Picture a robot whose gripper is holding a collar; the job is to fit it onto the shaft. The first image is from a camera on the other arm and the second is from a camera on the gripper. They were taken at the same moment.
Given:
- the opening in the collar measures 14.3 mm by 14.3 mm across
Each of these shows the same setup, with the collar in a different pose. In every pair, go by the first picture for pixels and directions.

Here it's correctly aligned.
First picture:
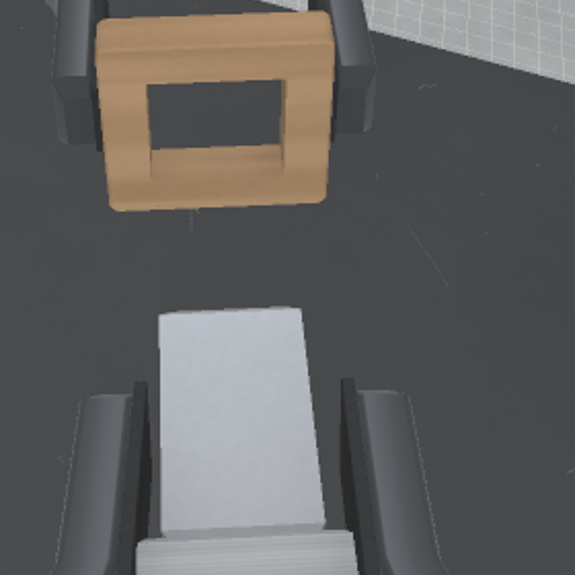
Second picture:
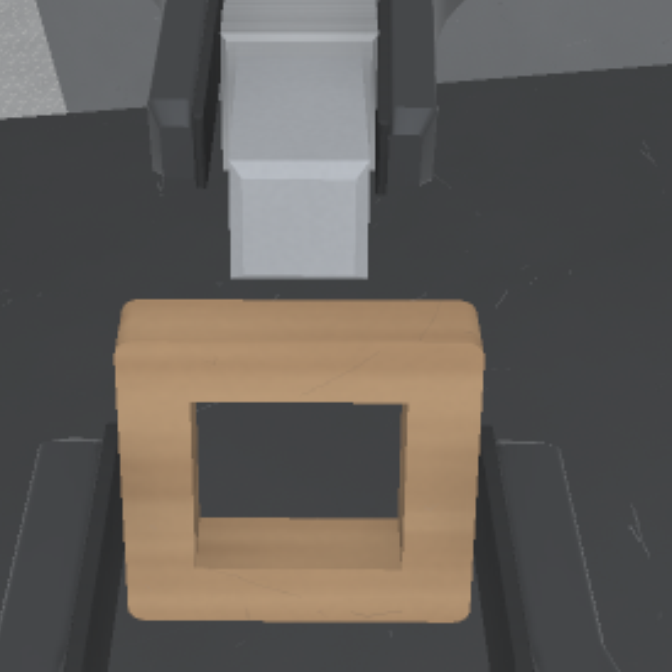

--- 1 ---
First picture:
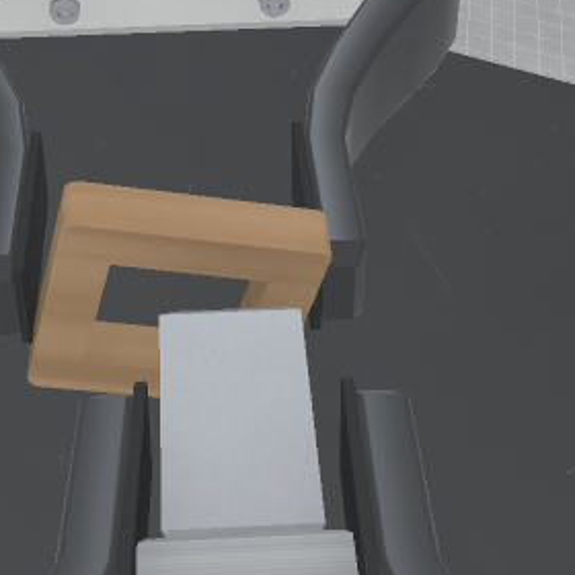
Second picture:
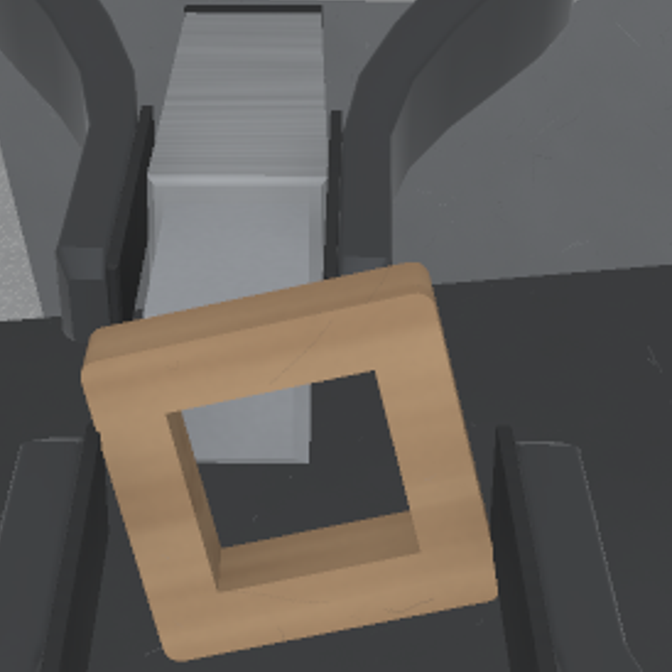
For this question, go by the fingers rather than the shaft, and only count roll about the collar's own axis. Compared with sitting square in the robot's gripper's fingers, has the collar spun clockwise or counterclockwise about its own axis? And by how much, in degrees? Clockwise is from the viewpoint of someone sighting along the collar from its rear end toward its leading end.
13° counterclockwise
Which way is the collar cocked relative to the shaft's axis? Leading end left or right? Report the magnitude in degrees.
0°
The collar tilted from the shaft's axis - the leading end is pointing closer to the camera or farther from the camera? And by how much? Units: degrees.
0°
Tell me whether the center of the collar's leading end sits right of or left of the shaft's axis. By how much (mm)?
5 mm left
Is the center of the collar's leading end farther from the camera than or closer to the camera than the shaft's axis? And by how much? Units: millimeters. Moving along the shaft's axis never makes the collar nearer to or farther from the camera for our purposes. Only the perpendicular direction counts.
1 mm farther
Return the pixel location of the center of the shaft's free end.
x=229, y=343
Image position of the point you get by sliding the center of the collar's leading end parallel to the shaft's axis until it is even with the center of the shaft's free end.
x=174, y=354
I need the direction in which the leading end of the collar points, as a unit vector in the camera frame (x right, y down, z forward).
[0.05, 0.63, -0.78]
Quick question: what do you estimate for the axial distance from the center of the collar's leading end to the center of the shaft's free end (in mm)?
3

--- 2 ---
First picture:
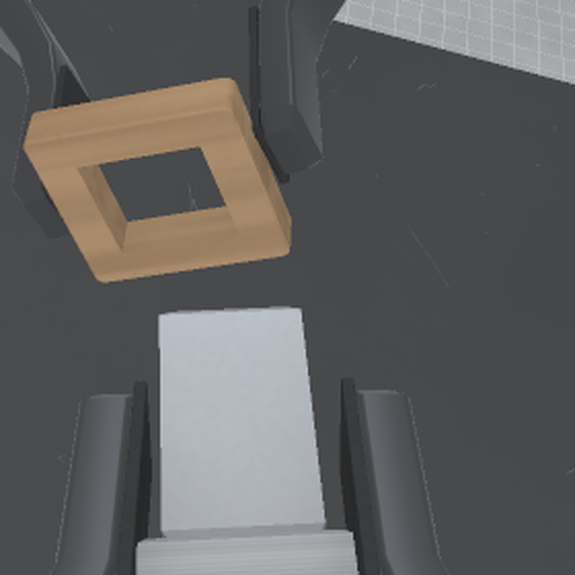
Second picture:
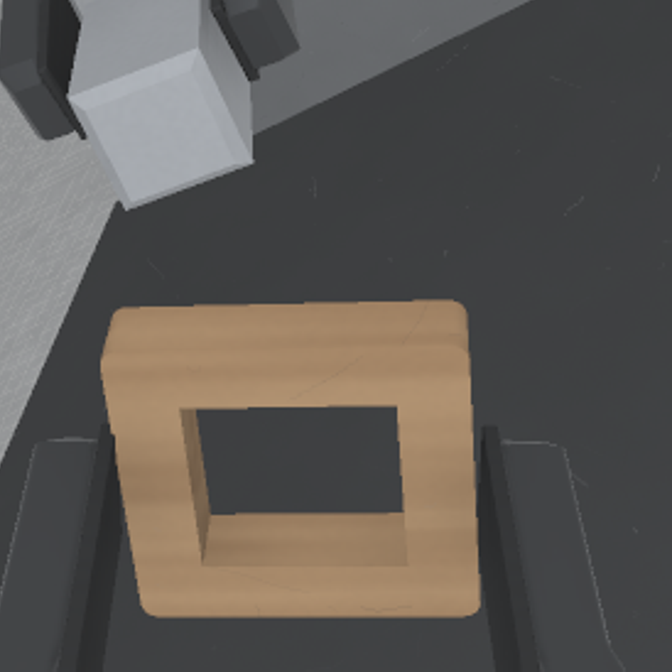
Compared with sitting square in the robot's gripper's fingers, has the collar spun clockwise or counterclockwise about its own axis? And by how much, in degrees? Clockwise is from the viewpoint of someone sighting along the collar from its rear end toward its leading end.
5° counterclockwise
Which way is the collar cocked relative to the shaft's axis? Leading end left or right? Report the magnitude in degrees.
7° left
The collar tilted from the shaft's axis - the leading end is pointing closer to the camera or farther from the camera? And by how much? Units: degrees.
1° closer
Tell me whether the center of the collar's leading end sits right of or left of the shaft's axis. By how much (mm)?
6 mm left
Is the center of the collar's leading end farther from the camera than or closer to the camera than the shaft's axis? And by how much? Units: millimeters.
12 mm farther
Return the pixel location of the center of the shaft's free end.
x=229, y=343
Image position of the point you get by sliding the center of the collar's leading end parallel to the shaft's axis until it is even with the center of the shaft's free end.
x=161, y=423
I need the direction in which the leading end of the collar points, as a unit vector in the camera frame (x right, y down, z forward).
[-0.08, 0.61, -0.79]
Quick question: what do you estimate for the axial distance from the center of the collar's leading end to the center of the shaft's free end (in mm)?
28

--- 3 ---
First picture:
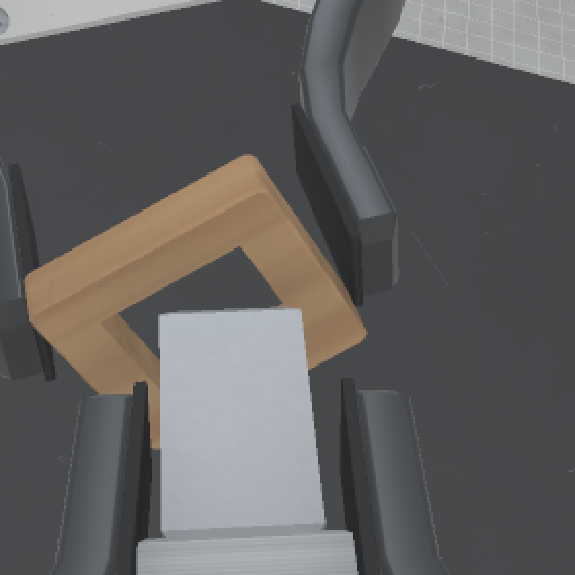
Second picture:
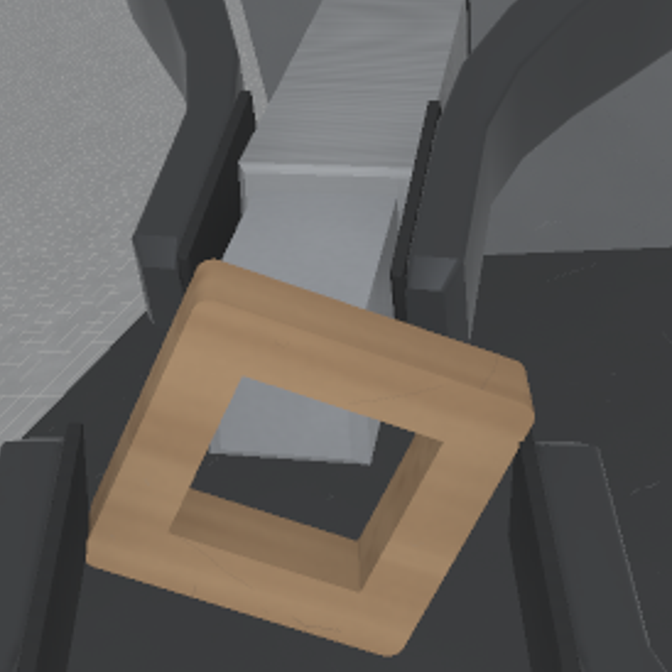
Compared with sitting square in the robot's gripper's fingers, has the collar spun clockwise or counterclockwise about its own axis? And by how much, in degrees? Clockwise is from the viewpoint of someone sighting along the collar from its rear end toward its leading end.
22° clockwise
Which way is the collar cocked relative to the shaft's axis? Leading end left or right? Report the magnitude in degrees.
10° right
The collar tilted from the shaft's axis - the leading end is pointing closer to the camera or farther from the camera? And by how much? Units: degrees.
6° closer
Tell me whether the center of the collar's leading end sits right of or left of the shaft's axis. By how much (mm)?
2 mm left
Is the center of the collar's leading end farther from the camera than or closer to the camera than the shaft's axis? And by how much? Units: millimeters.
1 mm farther
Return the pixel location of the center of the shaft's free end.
x=229, y=343
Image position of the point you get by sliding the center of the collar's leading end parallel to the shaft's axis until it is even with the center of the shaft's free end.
x=207, y=354
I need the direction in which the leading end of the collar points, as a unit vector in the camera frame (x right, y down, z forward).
[0.22, 0.53, -0.82]
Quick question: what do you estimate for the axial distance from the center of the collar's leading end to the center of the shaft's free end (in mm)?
3

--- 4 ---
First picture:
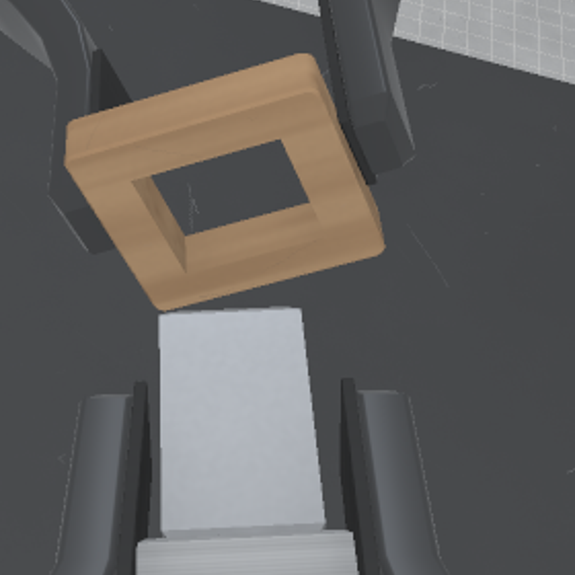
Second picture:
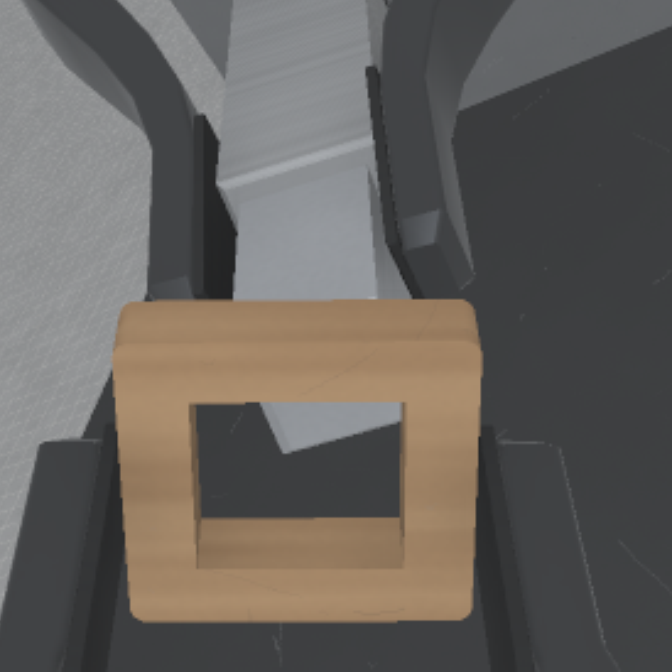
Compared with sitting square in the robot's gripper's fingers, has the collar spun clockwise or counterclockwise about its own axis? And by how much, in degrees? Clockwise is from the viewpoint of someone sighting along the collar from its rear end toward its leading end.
1° counterclockwise
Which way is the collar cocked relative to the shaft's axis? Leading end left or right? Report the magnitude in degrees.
0°
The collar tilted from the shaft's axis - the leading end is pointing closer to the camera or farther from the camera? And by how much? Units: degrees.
0°
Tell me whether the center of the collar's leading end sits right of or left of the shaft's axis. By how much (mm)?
1 mm right
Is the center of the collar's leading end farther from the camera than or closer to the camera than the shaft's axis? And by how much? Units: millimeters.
5 mm closer
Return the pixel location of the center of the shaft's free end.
x=229, y=343
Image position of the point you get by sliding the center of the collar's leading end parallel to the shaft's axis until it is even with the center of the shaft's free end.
x=237, y=307
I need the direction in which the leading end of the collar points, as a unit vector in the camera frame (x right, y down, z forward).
[0.05, 0.63, -0.78]
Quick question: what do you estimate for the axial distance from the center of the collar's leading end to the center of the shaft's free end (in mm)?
11

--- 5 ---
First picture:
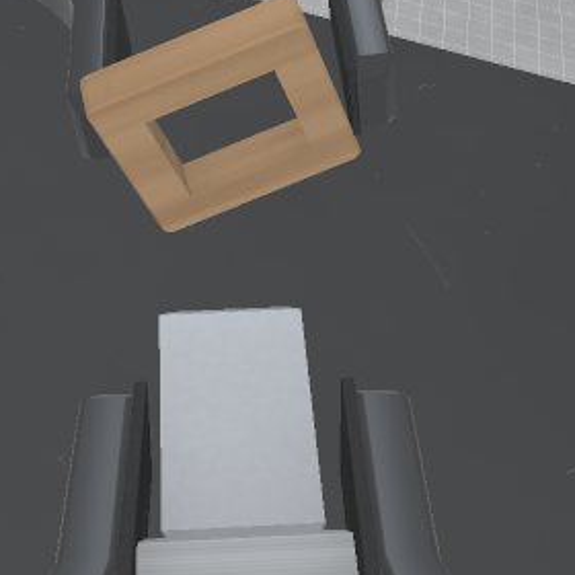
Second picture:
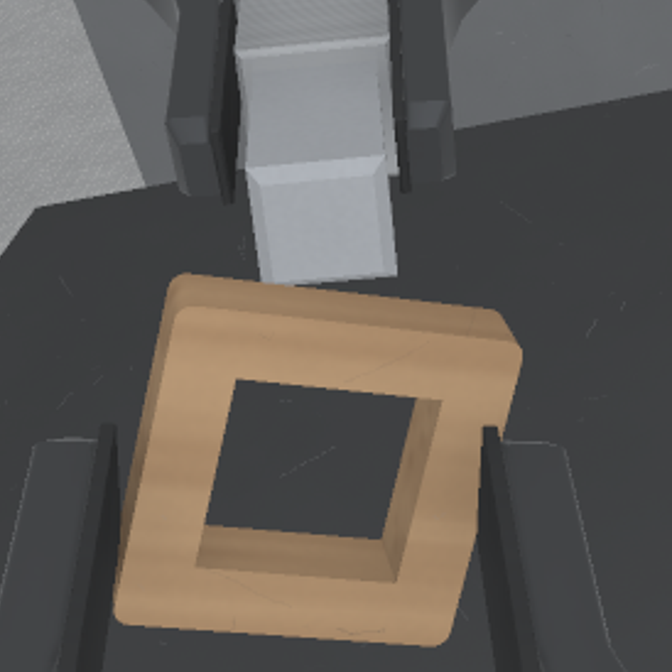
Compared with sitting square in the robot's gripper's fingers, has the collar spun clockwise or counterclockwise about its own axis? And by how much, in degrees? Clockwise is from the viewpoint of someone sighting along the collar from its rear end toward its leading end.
12° clockwise
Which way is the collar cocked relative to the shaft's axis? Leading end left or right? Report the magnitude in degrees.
10° right
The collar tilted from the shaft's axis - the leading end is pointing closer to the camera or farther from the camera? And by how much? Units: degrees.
5° farther
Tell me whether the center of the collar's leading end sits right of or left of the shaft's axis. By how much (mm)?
1 mm right
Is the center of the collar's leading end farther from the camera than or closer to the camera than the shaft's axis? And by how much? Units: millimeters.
1 mm farther
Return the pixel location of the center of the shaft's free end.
x=229, y=343
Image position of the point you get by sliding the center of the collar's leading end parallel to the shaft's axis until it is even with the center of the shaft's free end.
x=246, y=349
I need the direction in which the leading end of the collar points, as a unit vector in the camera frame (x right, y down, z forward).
[0.23, 0.66, -0.71]
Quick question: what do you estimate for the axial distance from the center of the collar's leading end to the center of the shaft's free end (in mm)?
27
